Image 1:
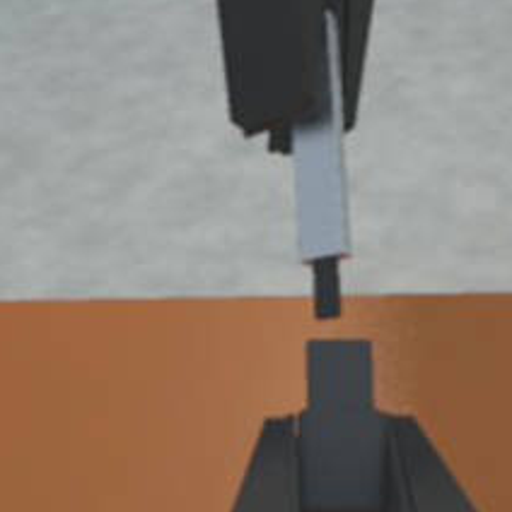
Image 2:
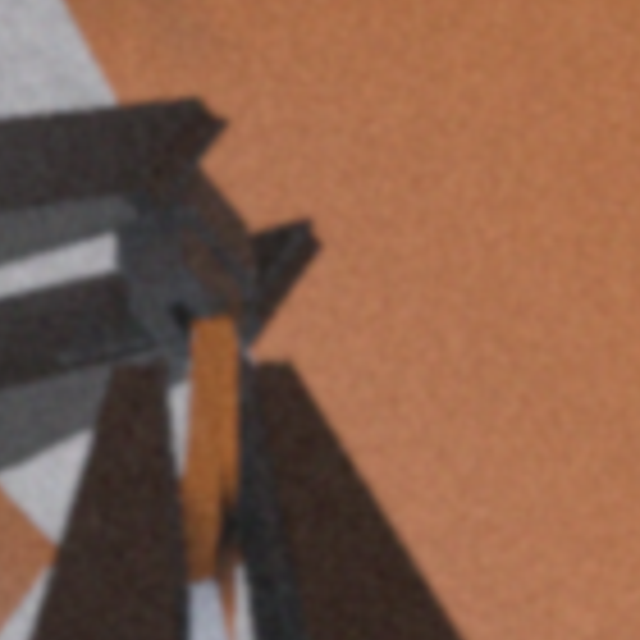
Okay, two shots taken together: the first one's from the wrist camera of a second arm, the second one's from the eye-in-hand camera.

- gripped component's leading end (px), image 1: [328, 318]
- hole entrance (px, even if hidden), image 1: [338, 345]
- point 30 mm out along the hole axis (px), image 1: [334, 152]
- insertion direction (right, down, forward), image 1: [0.00, 0.94, -0.35]
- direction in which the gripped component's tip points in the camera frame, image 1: [0.04, 0.95, -0.30]
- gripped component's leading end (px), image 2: [223, 311]
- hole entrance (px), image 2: [187, 322]
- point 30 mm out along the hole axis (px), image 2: [194, 494]
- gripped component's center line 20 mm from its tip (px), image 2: [216, 423]
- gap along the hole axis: 5.6 mm
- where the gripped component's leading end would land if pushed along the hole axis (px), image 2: [221, 284]
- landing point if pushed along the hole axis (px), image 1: [329, 355]

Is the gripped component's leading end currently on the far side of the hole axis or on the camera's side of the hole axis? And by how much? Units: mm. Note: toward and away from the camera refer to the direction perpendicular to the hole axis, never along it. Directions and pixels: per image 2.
3.6 mm to the camera's side

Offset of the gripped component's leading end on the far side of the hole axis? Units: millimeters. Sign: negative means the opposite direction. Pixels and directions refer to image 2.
-3.6

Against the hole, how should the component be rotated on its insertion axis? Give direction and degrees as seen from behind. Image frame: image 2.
Anticlockwise 26°

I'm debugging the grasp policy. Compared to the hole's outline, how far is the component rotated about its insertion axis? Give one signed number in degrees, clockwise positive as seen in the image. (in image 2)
26°

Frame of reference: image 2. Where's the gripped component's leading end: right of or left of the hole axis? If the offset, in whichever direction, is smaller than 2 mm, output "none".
right

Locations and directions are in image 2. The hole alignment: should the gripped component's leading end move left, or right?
left

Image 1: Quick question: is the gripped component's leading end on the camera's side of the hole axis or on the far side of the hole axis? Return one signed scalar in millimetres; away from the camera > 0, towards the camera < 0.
4.7

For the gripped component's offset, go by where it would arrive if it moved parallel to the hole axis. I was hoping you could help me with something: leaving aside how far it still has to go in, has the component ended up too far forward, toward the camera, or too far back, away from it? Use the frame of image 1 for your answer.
back
